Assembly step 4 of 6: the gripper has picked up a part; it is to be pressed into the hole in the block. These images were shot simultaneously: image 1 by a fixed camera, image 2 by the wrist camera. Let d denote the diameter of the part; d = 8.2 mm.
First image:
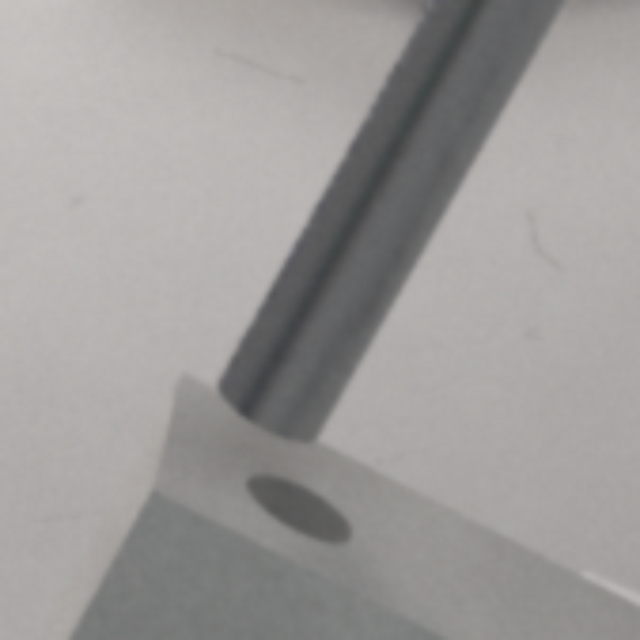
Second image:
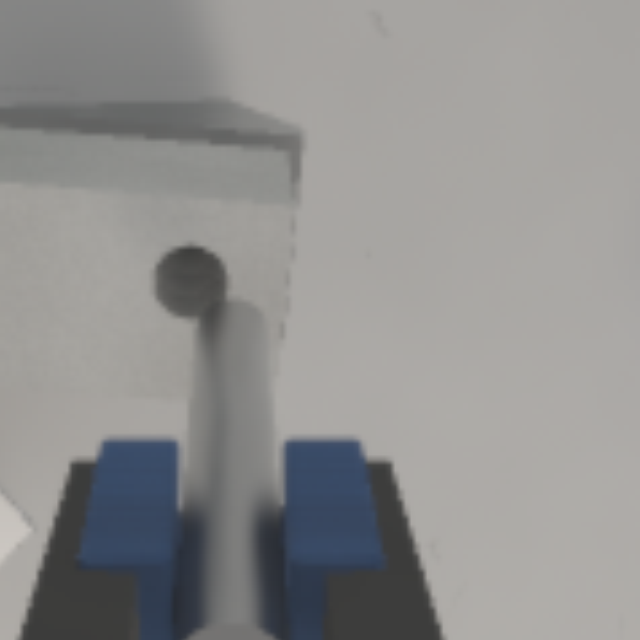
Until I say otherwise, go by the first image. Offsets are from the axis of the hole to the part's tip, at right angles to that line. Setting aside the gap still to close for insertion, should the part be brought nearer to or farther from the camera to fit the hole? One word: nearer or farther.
nearer
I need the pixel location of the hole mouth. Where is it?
[300, 508]
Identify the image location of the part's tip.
[268, 408]
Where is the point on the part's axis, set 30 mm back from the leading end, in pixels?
[466, 56]
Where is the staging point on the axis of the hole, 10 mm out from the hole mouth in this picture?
[365, 393]
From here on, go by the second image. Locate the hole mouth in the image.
[190, 282]
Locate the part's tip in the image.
[231, 334]
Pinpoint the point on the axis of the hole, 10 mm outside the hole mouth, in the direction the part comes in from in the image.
[187, 309]
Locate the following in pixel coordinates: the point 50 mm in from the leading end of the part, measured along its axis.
[231, 519]
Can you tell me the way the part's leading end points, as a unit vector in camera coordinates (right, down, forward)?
[0.00, -0.30, 0.95]
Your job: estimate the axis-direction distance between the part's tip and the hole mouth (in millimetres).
4.1 mm
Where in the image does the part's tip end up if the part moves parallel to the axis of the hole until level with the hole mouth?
[231, 322]
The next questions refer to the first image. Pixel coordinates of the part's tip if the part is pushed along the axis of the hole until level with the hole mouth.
[242, 455]
